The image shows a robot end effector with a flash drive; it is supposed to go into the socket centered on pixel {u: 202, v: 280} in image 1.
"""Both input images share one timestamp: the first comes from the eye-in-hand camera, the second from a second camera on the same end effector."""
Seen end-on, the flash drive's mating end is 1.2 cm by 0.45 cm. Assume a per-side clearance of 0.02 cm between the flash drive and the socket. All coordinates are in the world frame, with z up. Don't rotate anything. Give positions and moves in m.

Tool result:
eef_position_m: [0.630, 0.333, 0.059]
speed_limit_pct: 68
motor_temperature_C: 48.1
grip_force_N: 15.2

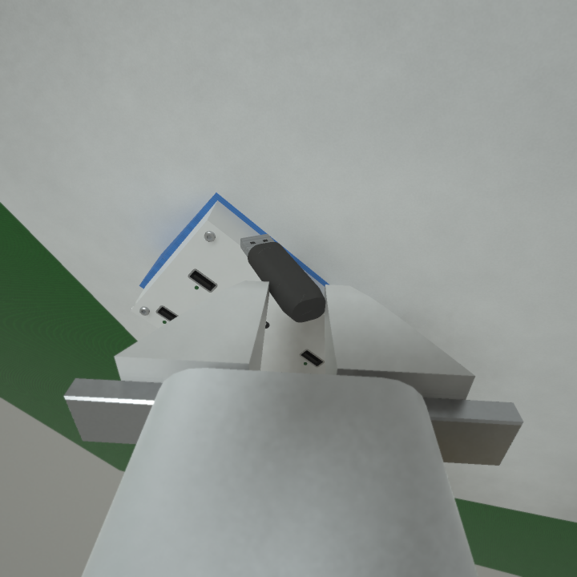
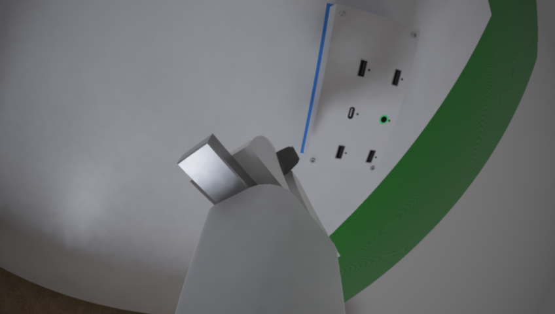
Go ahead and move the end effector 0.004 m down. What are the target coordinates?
[0.630, 0.333, 0.055]
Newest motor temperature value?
48.1 C
